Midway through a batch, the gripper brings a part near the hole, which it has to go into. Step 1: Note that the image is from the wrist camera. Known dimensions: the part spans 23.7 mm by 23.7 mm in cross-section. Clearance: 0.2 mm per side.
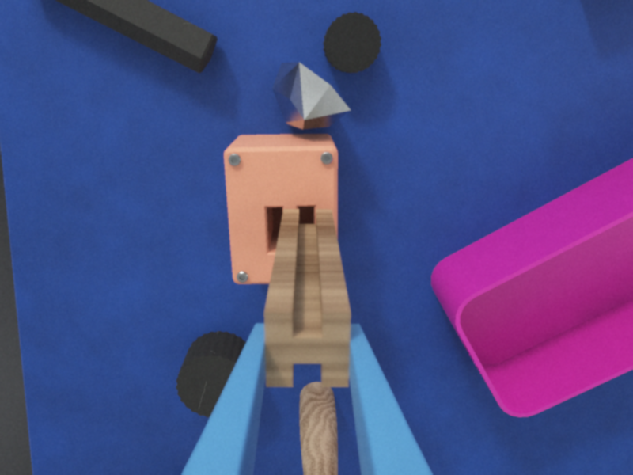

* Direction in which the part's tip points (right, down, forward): [-0.01, -0.31, 0.95]

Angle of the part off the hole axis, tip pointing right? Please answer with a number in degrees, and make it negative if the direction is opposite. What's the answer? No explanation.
0.7
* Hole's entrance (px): (291, 230)
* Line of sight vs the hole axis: 18.3°
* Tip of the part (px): (307, 232)
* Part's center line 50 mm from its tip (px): (307, 269)

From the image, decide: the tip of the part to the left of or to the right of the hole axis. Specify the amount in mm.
Right, 8 mm
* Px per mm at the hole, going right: 2.0

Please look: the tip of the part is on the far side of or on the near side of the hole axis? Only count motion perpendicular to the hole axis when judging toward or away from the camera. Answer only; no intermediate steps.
Near side

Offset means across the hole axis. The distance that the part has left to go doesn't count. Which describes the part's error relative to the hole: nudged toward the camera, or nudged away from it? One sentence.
It's nudged toward the camera.

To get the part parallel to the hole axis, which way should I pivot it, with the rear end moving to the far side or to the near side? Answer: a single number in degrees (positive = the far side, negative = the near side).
1.0

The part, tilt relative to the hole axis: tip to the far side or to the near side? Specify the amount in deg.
Far side, 1.0°
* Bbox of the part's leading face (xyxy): [283, 209, 331, 254]
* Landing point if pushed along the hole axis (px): (307, 229)
